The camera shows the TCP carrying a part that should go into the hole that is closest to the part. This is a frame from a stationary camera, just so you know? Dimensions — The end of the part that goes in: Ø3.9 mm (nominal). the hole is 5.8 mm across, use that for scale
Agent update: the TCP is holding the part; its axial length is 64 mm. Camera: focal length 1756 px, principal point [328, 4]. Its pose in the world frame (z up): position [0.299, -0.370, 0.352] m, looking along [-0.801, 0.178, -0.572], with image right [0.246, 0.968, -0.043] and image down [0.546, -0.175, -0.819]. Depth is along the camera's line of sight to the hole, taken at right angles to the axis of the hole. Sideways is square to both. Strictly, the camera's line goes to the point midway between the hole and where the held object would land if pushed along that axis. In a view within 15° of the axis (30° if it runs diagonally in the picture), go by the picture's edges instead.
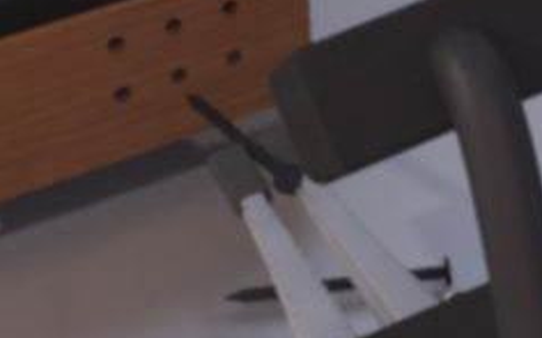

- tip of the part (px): [186, 94]
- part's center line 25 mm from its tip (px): [223, 125]
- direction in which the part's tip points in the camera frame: [-0.48, -0.30, 0.82]
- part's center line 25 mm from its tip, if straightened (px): [221, 142]
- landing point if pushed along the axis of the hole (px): [172, 74]
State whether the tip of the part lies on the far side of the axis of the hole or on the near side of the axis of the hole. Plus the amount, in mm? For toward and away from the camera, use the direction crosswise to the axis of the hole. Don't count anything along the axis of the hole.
2.1 mm to the near side
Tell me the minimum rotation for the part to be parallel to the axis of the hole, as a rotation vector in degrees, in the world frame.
[-3, 11, -3]
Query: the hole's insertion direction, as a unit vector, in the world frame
[-0.98, -0.22, 0.00]
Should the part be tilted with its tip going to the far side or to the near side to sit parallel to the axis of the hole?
near side
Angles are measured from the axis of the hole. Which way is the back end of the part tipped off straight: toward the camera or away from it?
The back end is tipped toward the camera.
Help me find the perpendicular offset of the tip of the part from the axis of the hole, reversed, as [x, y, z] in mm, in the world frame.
[-0.5, 2.2, -1.3]
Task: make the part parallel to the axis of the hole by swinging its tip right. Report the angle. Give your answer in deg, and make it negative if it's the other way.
+7
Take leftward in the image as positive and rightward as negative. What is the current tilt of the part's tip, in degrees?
7°
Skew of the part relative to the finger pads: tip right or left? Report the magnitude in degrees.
6° left
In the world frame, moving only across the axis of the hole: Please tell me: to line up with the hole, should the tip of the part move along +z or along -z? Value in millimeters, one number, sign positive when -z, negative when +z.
+1.3
